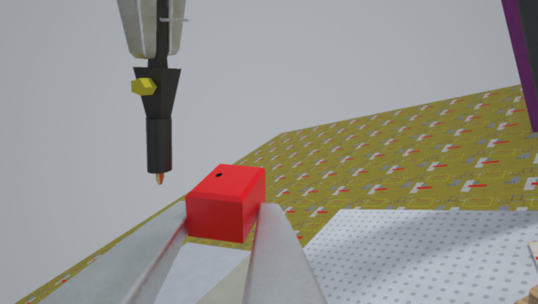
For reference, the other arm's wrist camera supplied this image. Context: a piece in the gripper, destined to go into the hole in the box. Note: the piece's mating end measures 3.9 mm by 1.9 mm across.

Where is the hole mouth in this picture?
[218, 175]
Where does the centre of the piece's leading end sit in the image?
[160, 184]
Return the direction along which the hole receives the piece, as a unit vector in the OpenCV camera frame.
[0.00, 0.95, 0.32]
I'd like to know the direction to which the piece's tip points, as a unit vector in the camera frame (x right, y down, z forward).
[-0.05, 0.98, 0.22]
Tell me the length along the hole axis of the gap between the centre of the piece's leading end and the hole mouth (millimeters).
1.2 mm
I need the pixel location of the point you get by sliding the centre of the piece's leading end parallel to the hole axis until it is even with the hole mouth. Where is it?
[160, 187]
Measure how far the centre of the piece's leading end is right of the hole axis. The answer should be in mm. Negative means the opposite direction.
-19.8
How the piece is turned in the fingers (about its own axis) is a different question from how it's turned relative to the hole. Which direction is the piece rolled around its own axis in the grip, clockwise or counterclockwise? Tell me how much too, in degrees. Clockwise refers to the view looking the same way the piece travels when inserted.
Can't tell exactly from this view: somewhere between 11° clockwise and 27° counterclockwise. A closer look or another angle would help.
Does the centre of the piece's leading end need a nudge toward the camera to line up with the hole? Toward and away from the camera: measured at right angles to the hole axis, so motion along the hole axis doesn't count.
no
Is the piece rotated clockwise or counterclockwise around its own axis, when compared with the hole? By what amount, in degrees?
Can't tell exactly from this view: probably between 16° clockwise and 22° counterclockwise. I'd look again from closer, or from another side.
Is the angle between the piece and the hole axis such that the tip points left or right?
left
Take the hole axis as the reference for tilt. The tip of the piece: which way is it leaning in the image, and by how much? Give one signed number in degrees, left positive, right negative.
4°
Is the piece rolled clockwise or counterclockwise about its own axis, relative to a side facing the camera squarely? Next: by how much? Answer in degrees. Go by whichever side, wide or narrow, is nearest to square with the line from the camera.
Unclear from this view: somewhere between 42° clockwise and 3° clockwise. A closer look or another angle would help.
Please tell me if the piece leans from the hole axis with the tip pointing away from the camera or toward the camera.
toward
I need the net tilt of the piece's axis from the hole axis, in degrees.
6°
